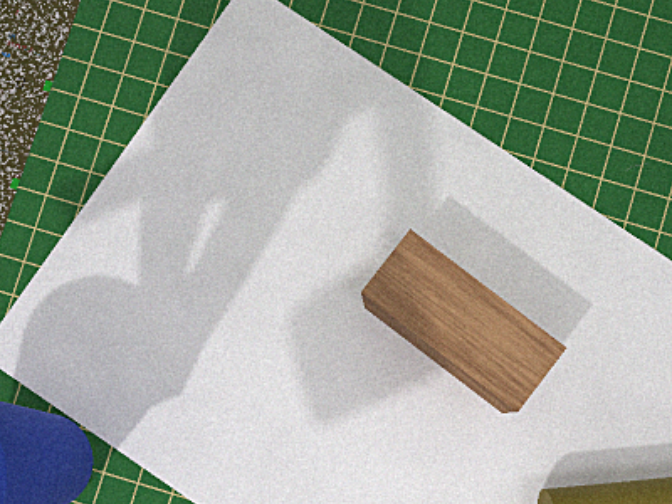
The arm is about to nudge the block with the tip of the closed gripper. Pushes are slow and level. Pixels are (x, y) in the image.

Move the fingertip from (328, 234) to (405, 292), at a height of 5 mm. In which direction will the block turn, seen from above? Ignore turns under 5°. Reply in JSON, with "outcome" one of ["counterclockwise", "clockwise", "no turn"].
{"outcome": "no turn"}
